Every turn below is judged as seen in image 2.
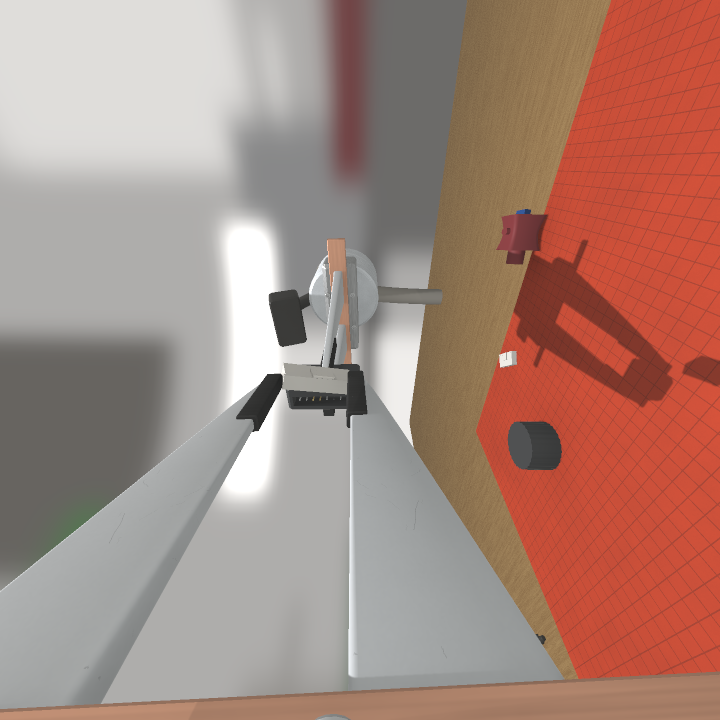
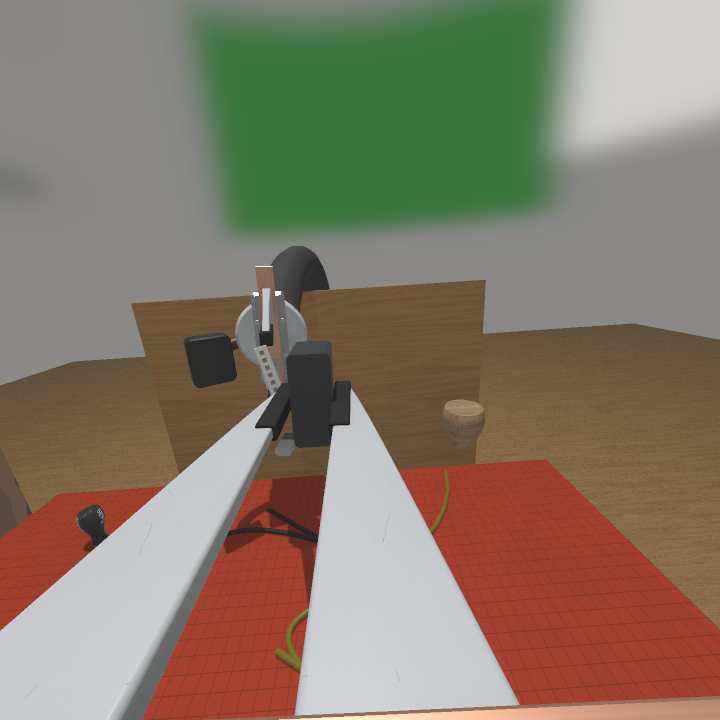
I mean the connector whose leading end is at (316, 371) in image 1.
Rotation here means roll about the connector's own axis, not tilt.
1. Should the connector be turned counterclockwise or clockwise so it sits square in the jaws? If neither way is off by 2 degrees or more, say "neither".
clockwise
